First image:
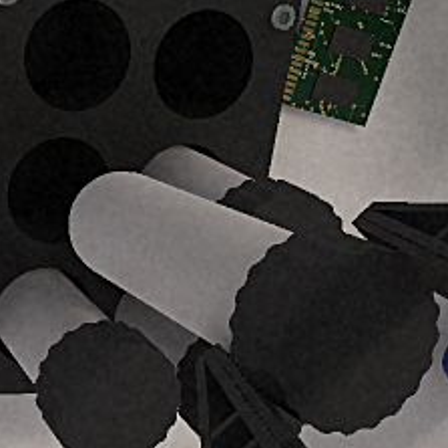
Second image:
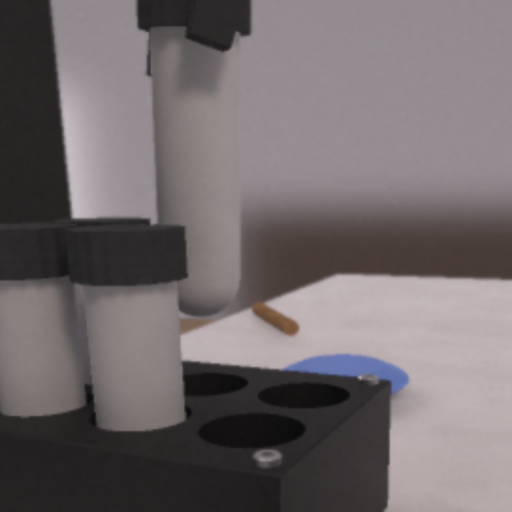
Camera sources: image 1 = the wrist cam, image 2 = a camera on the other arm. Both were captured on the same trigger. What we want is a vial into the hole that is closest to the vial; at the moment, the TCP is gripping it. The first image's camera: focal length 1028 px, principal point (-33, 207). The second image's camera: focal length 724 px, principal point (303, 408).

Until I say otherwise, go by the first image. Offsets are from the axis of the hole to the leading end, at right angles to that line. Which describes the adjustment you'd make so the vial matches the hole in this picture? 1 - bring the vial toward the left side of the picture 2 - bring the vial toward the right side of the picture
1

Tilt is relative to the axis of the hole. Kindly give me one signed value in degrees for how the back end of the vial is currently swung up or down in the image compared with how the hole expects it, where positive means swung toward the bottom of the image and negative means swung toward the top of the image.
-4°

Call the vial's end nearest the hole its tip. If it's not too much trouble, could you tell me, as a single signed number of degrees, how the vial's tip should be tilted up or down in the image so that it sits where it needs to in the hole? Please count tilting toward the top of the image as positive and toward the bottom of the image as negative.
+4°

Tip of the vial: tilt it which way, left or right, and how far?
4° to the right
